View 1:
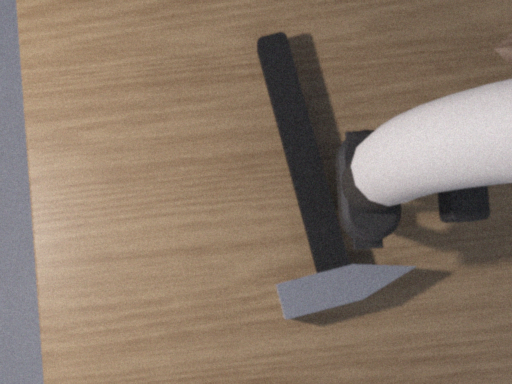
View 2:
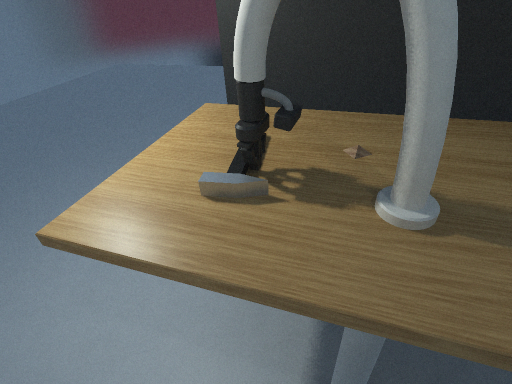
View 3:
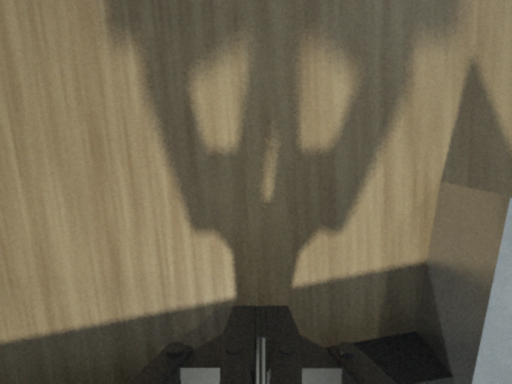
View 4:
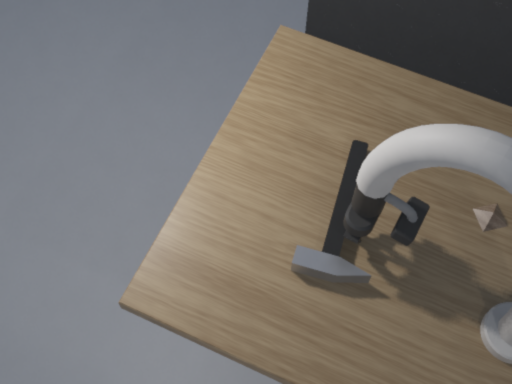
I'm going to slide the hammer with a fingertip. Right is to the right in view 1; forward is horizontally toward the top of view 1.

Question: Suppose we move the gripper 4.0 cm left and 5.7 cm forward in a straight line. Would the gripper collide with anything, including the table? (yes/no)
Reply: yes
